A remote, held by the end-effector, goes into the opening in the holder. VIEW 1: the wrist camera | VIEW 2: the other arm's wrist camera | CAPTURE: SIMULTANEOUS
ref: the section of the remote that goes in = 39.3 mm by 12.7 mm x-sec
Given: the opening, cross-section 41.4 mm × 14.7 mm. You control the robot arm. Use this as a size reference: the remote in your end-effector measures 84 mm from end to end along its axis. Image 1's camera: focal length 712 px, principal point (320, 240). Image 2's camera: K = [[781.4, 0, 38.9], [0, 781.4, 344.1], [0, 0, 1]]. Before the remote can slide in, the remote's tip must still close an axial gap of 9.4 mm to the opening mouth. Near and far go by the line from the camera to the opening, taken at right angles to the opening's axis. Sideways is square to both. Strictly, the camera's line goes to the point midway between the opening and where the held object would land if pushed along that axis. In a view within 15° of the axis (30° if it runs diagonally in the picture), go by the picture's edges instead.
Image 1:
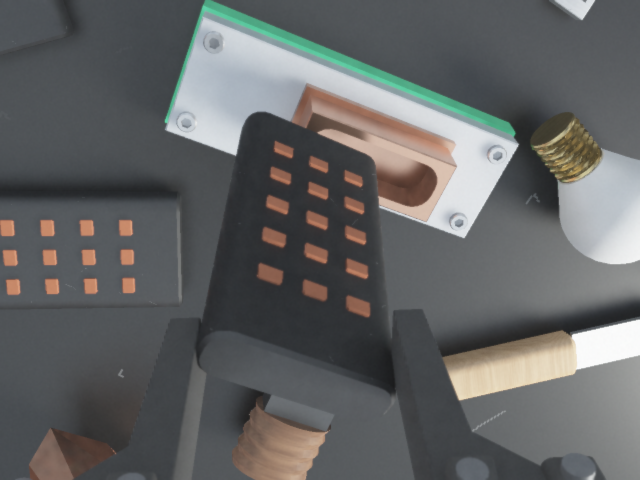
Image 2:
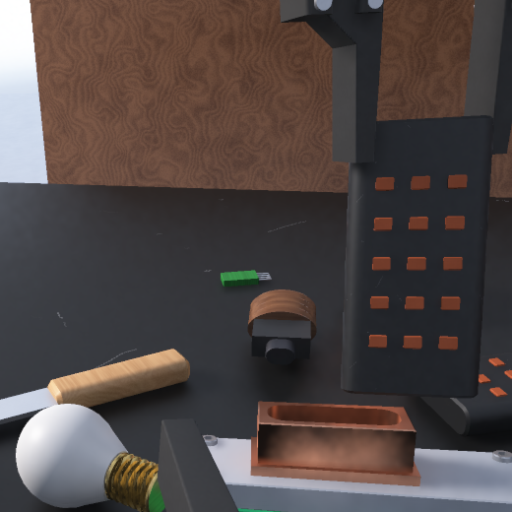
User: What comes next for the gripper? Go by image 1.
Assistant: Swing the remote's back end 5.0° to the right and 7.8° toward the viewer, pivoting on its tip. Twist it 2.6° anticlockwise, as seen from its back end. Shift the remote 16.8 mm to the right and 13.7 mm away from the viewer. Then push it straight in.

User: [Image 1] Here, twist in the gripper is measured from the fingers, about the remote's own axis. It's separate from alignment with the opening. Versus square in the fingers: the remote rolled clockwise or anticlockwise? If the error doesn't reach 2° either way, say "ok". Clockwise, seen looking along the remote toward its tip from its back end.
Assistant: Clockwise
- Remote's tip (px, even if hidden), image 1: (309, 150)
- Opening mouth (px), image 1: (372, 169)
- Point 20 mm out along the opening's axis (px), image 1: (380, 198)
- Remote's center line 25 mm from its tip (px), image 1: (306, 201)
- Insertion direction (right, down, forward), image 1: [-0.05, -0.49, 0.87]
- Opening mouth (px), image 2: (332, 414)
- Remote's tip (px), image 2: (406, 392)
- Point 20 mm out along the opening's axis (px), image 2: (335, 356)
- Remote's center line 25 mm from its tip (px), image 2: (410, 314)
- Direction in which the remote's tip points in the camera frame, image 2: [0.01, 0.99, 0.12]
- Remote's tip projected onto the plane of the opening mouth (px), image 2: (404, 420)
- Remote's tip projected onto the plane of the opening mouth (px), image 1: (308, 137)
